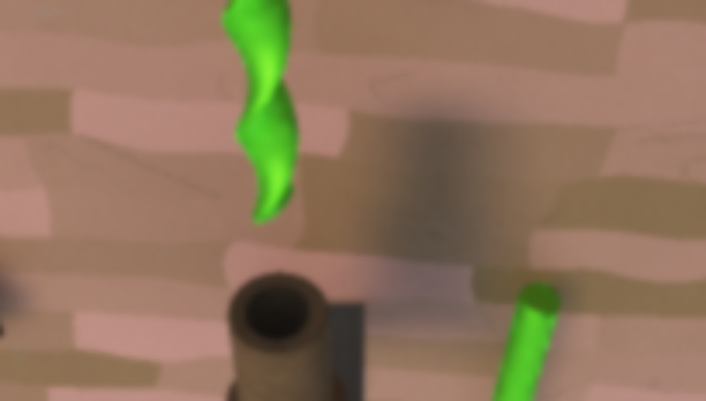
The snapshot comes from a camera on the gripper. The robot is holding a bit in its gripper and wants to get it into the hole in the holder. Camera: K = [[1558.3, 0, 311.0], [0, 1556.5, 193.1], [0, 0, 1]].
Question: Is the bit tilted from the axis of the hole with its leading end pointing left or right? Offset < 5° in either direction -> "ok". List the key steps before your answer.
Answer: Leading end at (273, 202)
20 mm back along its center line: (262, 80)
If it were straight, that would be at (262, 80)
The difference has a component of 0.0 px right
At about 10.15 px/mm, that's 0.0 / 10.15 = 0.0 mm
Its rear end leans asin(0.0 / 20) = 0° that way
So: ok

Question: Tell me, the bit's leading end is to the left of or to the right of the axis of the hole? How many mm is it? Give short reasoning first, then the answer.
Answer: Leading end at (273, 202), hole at (277, 312)
Gap along the axis ≈ 21.8 mm
Pushed straight in, it lands at (282, 312)
Its miss has a component of 5.1 px right
Scale that way ≈ 8.35 px/mm
Offset = 5.1 / 8.35 = 0.6 mm
So: right, 0.6 mm
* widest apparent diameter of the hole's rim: 66 px
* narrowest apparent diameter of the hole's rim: 55 px
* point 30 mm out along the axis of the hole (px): (262, 155)
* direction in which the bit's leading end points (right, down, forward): [0.03, 0.61, 0.79]
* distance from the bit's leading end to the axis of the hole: 0.6 mm
